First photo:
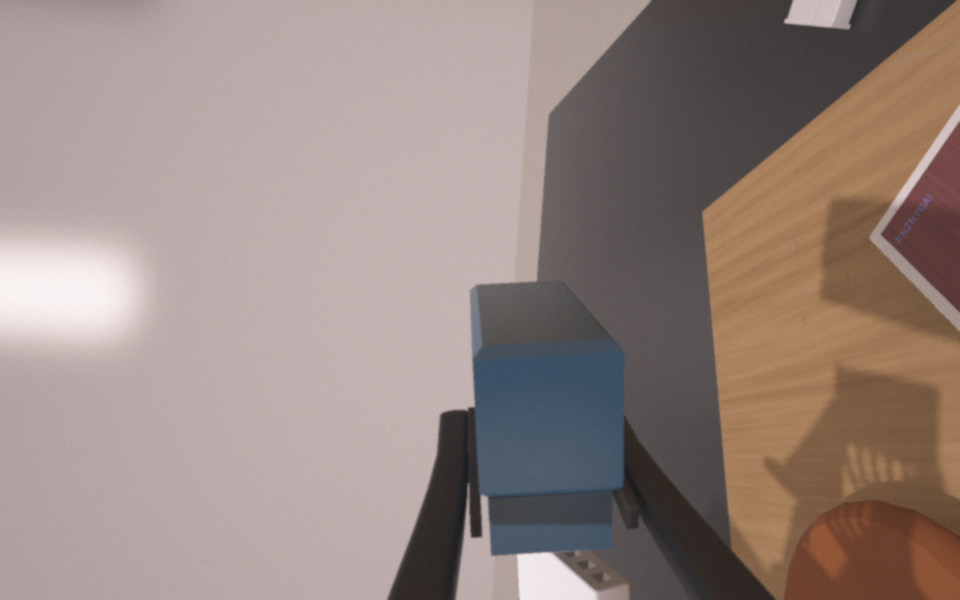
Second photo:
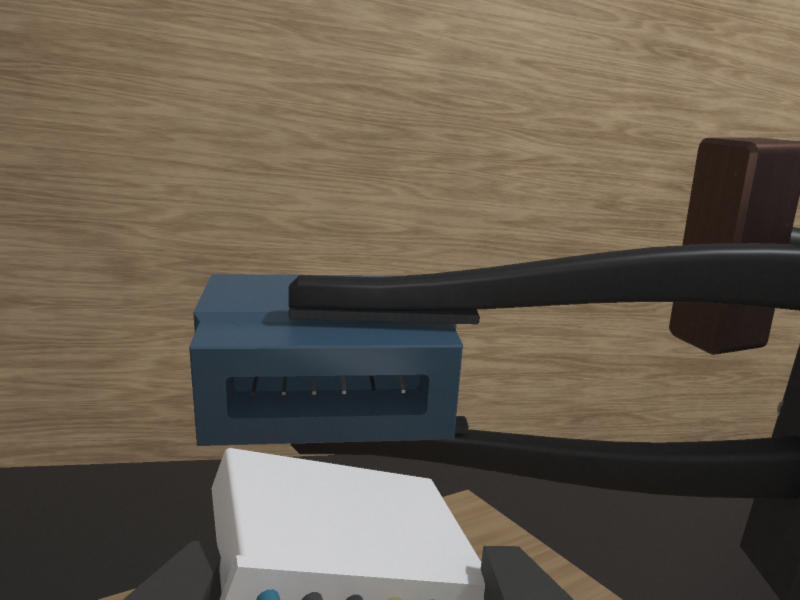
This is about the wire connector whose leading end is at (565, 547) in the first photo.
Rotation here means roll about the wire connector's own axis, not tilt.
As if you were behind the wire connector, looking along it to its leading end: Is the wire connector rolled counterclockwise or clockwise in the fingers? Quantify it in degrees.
Clockwise, 19°
